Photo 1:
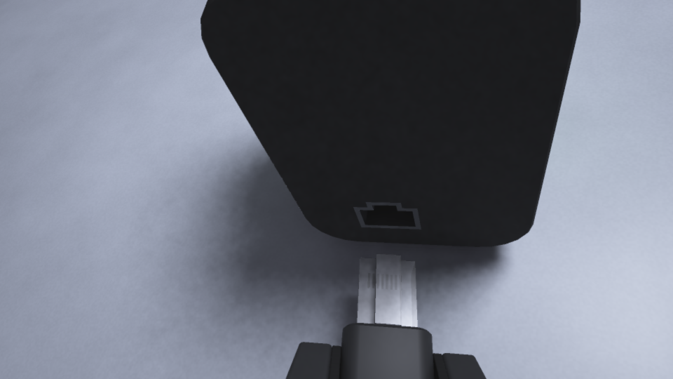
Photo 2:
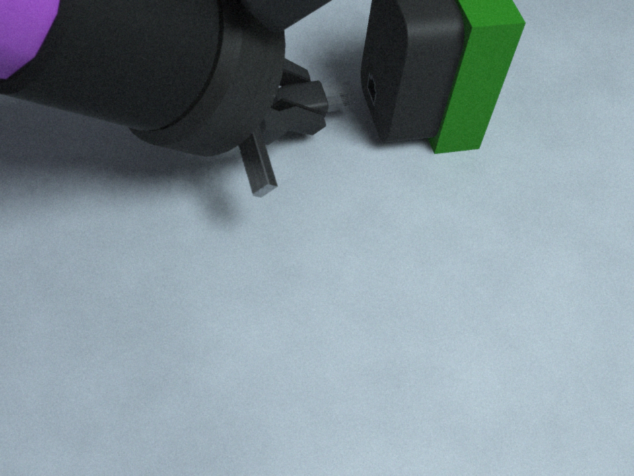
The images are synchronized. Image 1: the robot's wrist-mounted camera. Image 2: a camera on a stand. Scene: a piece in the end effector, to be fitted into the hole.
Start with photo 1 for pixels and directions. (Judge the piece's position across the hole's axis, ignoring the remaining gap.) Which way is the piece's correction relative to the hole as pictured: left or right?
Left
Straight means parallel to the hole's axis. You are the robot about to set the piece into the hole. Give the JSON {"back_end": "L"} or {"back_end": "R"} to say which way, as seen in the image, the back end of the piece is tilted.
{"back_end": "R"}
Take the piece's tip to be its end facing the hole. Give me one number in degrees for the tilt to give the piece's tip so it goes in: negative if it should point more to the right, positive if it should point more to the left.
-6°
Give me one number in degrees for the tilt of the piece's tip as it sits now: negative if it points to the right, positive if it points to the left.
+6°
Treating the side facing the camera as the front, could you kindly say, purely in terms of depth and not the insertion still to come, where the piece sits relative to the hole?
Behind it
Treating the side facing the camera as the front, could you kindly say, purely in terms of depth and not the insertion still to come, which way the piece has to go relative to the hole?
Toward the front
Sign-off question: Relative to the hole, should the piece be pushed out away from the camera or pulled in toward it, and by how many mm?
In toward the camera, 1.3 mm
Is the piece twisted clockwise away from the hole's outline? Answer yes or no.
Yes
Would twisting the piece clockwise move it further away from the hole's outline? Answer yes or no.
Yes
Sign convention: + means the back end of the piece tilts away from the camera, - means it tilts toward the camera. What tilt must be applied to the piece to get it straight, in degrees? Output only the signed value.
+3
